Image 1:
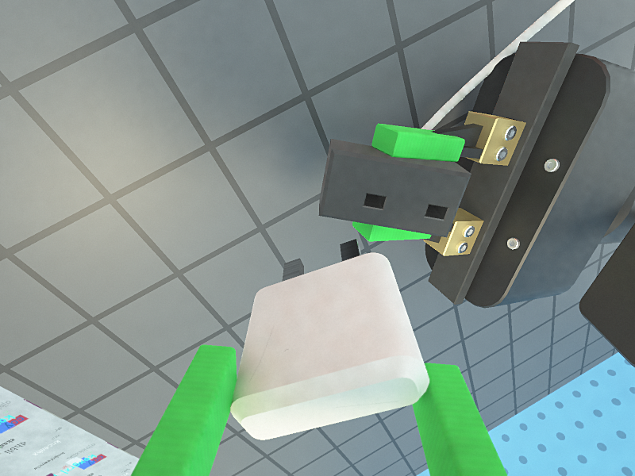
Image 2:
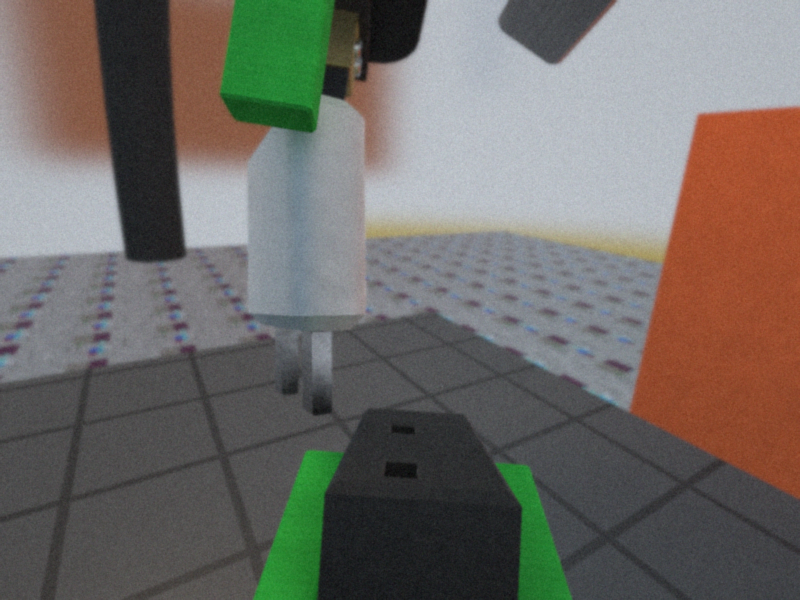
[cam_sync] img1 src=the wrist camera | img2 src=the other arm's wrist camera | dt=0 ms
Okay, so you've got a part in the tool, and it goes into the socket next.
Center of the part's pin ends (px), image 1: (321, 254)
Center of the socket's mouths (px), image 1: (405, 207)
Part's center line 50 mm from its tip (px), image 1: (326, 369)
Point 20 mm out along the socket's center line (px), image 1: (420, 232)
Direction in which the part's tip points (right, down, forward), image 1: [-0.01, -0.51, 0.86]
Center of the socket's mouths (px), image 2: (402, 444)
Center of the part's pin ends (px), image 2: (300, 401)
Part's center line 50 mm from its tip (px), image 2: (298, 180)
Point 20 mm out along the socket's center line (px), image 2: (409, 323)
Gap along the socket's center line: 0.0009 m
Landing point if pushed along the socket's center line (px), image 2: (300, 405)
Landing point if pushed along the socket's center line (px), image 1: (321, 253)
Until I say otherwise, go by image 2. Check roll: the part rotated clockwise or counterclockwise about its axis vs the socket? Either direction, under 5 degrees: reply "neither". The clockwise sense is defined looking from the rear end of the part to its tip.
Counterclockwise
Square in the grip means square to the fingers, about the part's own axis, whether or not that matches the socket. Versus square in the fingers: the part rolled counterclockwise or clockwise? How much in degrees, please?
Counterclockwise, 25 degrees
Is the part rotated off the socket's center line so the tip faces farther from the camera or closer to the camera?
Farther
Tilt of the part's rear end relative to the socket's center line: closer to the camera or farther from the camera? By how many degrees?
Closer, 2 degrees
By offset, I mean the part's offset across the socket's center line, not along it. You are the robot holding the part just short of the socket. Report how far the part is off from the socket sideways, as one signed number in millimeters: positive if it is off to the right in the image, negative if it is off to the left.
-19.8 mm
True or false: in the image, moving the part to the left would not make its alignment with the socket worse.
False
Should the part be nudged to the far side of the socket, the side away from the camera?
No
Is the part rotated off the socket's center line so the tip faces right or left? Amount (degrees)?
Right, 4 degrees
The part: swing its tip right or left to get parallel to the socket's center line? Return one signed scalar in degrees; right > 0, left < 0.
-4
